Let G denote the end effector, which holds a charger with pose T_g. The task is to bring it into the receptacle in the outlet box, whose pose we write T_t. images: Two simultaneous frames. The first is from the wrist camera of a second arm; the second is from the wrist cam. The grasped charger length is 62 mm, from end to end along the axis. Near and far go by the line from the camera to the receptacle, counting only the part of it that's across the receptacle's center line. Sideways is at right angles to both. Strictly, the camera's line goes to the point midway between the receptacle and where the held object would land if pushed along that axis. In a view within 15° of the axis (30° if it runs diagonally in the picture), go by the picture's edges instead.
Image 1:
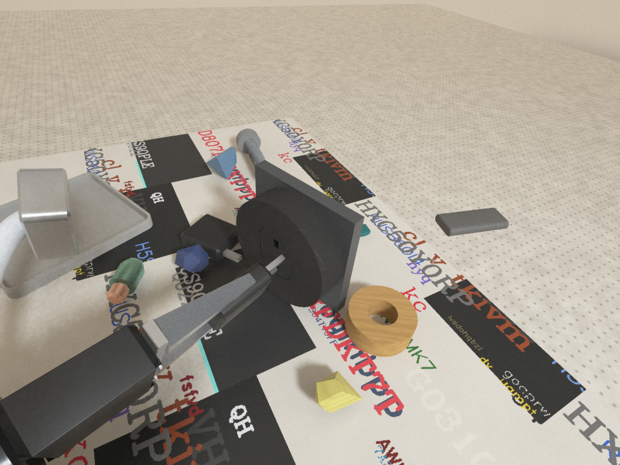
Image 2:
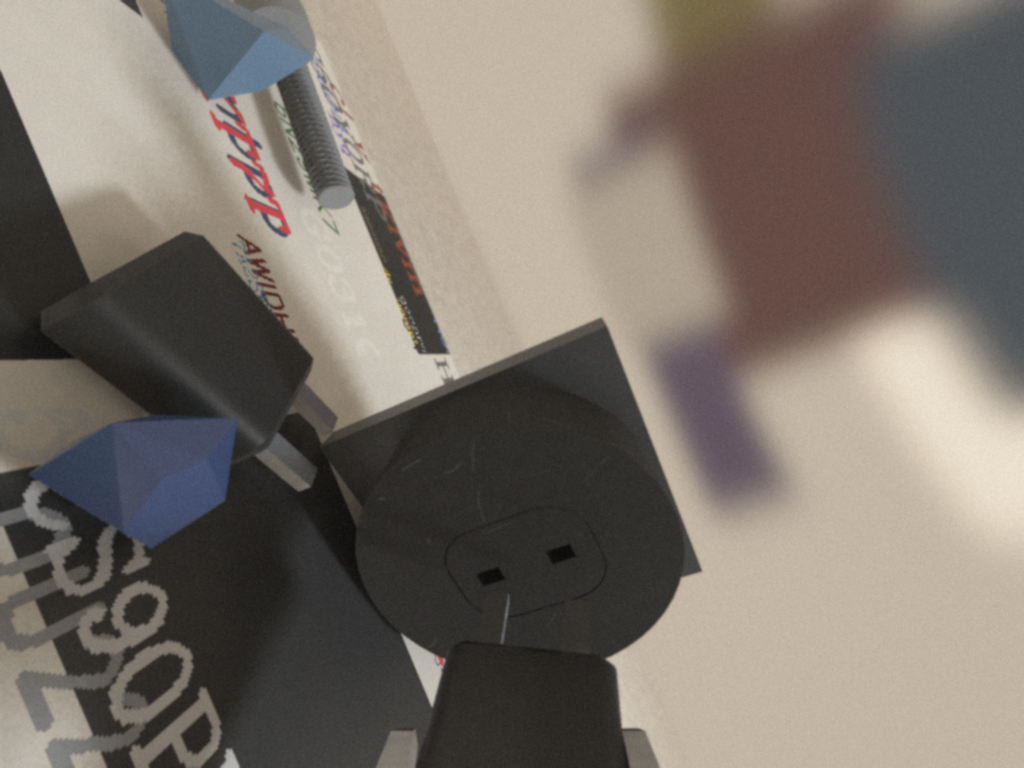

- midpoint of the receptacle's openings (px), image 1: x=275, y=254
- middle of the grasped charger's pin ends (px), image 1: x=278, y=263
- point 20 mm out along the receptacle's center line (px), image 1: x=255, y=267
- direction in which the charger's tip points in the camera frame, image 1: [0.66, -0.53, 0.53]
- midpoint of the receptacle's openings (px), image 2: x=525, y=565
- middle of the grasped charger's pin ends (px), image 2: x=536, y=599
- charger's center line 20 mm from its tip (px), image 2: x=530, y=671
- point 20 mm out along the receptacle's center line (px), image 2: x=523, y=628
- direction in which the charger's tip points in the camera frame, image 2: [0.12, -0.43, 0.90]
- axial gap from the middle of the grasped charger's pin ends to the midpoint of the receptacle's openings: 5 mm
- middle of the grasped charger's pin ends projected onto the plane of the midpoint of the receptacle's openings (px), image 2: x=536, y=585
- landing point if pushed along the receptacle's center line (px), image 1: x=283, y=260

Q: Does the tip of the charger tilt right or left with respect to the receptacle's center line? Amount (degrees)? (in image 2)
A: 5° right

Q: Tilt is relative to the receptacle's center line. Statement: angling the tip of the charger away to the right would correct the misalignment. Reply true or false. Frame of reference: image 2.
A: false

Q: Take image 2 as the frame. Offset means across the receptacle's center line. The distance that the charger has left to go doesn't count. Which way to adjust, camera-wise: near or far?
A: Near.

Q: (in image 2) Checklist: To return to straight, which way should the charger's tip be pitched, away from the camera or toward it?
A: The tip should be pitched 3° away from the camera.

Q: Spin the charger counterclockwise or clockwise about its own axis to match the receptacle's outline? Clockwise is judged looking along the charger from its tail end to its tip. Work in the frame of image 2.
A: counterclockwise

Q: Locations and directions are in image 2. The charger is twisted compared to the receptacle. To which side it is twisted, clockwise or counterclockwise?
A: Clockwise

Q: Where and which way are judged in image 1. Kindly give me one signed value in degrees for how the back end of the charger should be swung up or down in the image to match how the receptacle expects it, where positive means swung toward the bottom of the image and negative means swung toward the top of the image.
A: -3°

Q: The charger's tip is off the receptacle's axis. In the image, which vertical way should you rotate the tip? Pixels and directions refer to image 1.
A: Down
